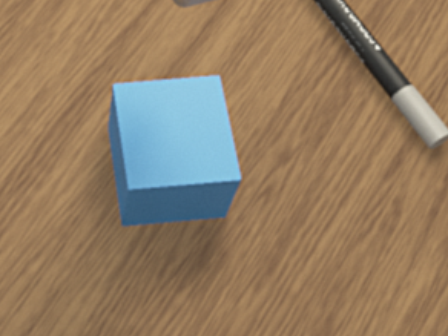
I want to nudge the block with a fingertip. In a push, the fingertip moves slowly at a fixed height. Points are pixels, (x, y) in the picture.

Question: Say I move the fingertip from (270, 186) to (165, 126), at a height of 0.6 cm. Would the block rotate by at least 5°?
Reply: Yes
